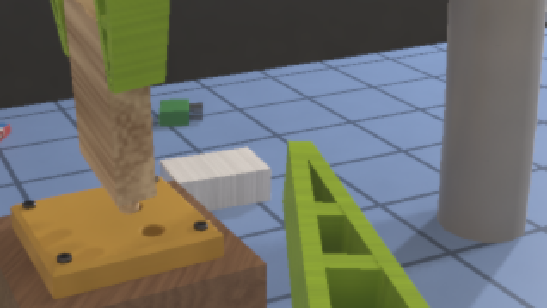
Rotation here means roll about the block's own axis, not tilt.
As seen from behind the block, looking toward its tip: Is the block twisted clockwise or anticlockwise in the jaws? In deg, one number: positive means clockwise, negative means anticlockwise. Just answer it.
0
